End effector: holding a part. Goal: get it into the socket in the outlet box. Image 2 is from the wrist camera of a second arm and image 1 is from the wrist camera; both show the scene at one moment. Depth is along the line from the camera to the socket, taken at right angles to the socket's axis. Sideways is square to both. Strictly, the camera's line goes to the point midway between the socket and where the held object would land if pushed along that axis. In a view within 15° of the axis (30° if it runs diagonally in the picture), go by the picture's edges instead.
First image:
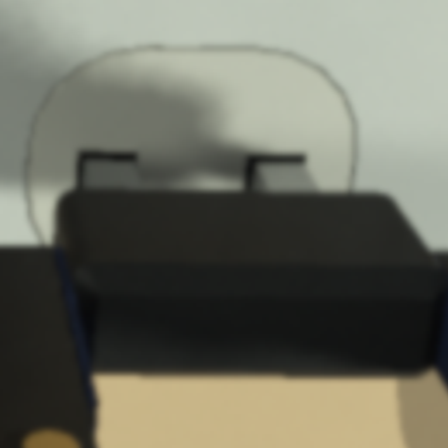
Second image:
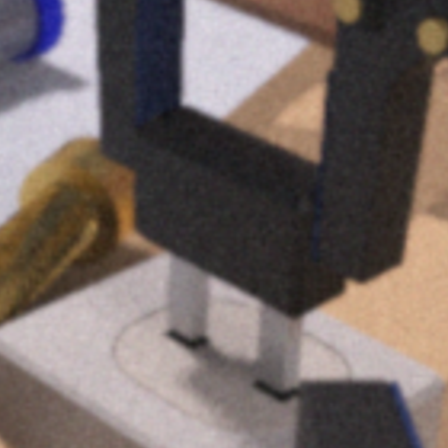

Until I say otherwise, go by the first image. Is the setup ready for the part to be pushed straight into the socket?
Yes. It's lined up and straight, so push it straight in.
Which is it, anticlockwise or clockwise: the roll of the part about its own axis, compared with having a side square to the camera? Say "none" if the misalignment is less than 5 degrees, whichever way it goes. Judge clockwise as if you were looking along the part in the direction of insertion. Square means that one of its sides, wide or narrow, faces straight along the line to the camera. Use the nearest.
clockwise
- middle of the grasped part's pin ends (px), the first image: (192, 174)
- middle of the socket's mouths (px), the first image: (190, 171)
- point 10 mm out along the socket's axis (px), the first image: (204, 203)
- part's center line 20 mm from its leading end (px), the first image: (222, 244)
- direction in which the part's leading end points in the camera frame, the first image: [0.00, -0.41, 0.91]
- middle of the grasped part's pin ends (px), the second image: (231, 356)
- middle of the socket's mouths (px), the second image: (231, 362)
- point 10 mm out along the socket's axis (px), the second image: (233, 313)
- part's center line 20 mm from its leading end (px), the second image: (236, 257)
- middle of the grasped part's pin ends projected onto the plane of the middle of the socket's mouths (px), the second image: (230, 362)
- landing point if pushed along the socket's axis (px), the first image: (190, 170)
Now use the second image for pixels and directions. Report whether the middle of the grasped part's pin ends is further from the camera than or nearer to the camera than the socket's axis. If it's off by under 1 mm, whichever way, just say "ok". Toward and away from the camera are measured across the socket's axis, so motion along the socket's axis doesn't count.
ok
